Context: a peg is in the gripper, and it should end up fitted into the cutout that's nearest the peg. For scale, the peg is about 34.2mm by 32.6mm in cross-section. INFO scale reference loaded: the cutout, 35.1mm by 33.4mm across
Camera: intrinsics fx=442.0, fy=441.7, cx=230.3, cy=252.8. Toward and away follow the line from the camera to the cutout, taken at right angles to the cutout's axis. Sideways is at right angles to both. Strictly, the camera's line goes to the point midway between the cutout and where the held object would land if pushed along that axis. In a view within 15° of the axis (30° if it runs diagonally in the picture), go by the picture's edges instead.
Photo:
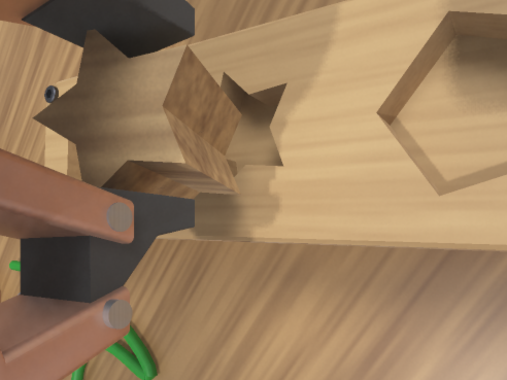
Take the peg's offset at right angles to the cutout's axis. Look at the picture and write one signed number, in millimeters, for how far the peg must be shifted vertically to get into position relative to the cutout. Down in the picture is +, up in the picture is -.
-11 mm
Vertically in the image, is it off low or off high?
Low
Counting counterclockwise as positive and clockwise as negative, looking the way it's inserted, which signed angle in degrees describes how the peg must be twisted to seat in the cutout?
-3°
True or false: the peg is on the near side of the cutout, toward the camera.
False
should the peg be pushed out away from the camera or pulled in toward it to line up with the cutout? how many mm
pulled in toward the camera, 5 mm
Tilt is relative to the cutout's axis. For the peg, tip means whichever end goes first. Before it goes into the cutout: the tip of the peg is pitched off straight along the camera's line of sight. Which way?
Away from the lens
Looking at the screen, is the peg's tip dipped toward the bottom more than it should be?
Yes
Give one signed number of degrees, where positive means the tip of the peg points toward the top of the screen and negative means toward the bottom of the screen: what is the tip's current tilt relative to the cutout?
-8
